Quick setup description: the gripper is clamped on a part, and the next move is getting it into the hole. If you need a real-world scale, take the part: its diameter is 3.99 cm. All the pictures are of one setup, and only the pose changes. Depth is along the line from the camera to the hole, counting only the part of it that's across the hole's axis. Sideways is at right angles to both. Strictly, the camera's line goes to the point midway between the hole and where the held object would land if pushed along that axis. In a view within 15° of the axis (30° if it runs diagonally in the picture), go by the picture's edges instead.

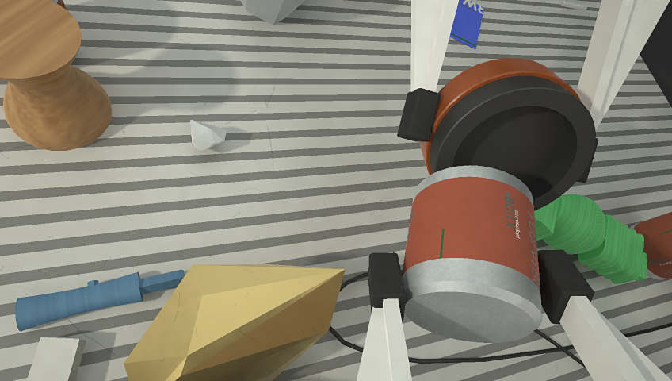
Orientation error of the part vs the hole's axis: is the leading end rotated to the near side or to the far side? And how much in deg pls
near side, 5 degrees
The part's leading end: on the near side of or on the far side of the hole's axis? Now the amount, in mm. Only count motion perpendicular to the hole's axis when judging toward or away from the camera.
far side, 0.4 mm
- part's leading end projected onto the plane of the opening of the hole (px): [464, 186]
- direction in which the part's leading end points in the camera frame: [0.23, -0.78, 0.59]
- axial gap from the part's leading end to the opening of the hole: 7.9 mm

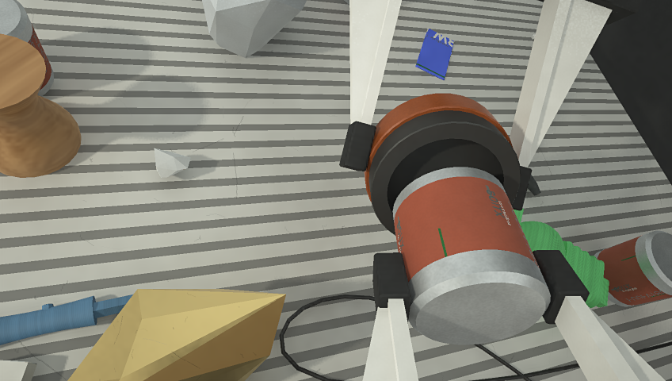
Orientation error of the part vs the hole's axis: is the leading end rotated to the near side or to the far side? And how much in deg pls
near side, 10 degrees
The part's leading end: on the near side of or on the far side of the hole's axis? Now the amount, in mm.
far side, 2.2 mm
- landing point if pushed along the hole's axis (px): [443, 196]
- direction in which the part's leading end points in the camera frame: [-0.01, -0.70, 0.71]
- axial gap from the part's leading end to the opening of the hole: 5.3 mm
